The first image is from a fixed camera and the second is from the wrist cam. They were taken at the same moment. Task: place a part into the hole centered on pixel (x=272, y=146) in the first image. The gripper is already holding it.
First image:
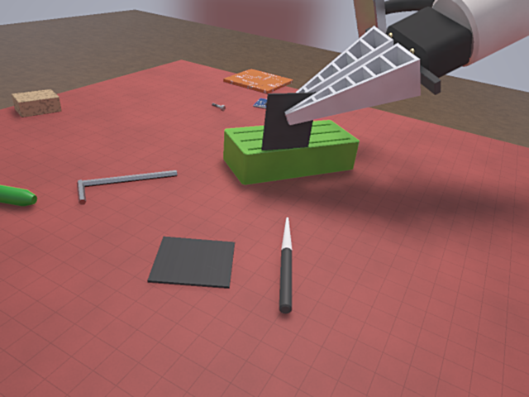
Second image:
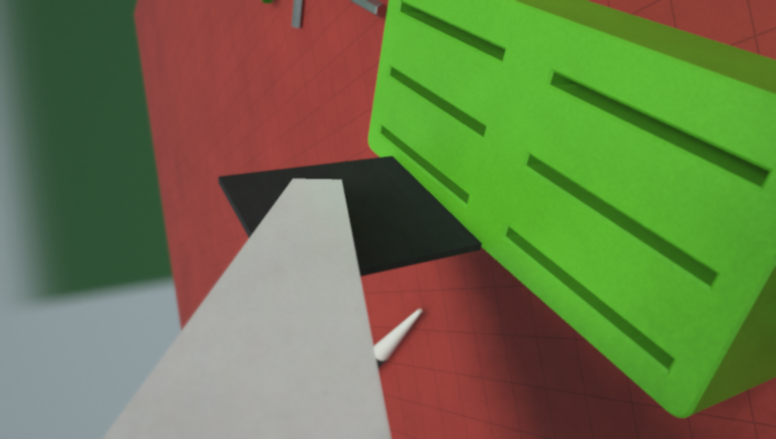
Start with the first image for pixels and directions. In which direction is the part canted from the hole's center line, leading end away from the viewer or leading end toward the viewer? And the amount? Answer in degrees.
away, 2 deg
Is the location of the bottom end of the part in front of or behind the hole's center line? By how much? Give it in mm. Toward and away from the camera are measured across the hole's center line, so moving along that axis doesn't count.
in front, 0.8 mm
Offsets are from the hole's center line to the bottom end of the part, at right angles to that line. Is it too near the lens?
Yes
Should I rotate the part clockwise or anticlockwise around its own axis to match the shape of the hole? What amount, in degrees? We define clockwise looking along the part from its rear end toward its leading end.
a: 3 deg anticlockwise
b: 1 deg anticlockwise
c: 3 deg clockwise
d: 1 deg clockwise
a
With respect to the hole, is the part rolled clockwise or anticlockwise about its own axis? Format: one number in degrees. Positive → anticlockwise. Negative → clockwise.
-3
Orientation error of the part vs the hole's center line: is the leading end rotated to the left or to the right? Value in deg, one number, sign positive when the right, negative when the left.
-1
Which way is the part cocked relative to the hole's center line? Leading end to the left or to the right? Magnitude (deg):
left, 1 deg
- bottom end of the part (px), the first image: (285, 148)
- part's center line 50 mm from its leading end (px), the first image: (292, 97)
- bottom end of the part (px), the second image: (432, 198)
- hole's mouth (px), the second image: (418, 161)
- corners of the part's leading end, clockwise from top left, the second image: (393, 155), (482, 243), (480, 250), (391, 161)
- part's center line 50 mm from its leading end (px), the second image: (261, 226)
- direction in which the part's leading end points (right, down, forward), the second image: [0.87, -0.15, 0.47]
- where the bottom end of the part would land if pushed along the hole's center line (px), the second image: (433, 198)
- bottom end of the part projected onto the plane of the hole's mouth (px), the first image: (285, 148)
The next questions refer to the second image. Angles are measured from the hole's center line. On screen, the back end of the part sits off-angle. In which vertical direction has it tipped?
Down
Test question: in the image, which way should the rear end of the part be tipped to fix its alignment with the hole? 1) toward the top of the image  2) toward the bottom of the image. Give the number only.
1
